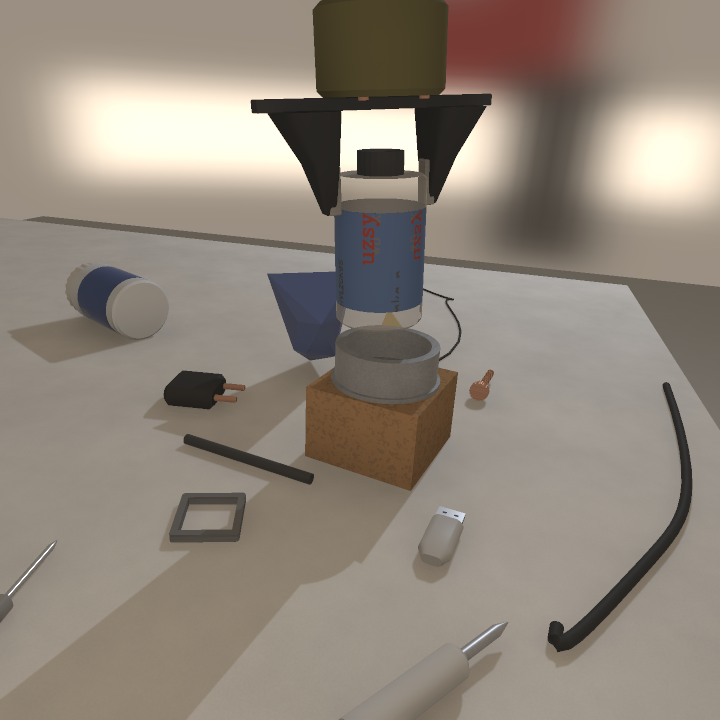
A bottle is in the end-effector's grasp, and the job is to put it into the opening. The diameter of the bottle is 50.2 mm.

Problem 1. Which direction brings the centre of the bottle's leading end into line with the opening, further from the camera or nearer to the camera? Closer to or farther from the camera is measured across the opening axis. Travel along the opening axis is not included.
nearer
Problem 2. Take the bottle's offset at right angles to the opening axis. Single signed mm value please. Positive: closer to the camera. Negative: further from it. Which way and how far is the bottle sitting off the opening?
-3.0
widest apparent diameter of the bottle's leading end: 78 px
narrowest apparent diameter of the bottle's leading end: 27 px
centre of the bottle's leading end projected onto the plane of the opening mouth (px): (377, 340)
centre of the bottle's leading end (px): (378, 318)
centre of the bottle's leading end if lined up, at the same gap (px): (389, 320)
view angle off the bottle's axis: 70°
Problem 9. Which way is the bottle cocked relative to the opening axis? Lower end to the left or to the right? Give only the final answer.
right
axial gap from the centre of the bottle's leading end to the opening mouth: 13.9 mm
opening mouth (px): (387, 342)
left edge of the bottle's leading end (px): (340, 317)
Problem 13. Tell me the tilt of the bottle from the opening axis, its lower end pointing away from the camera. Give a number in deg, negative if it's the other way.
1
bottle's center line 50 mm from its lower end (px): (379, 233)
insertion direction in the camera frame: [-0.05, 0.93, 0.37]
